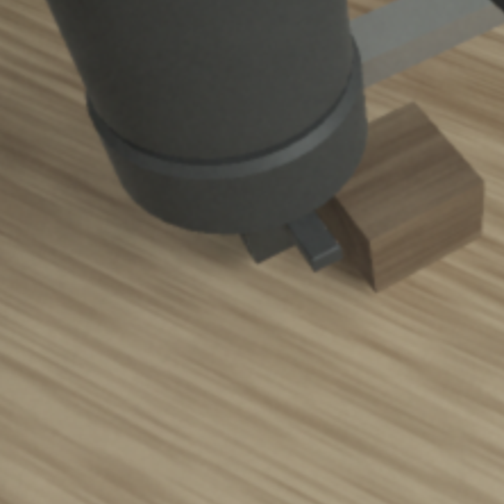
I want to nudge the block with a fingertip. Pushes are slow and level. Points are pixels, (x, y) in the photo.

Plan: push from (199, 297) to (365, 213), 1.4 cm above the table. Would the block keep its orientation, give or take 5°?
Yes.
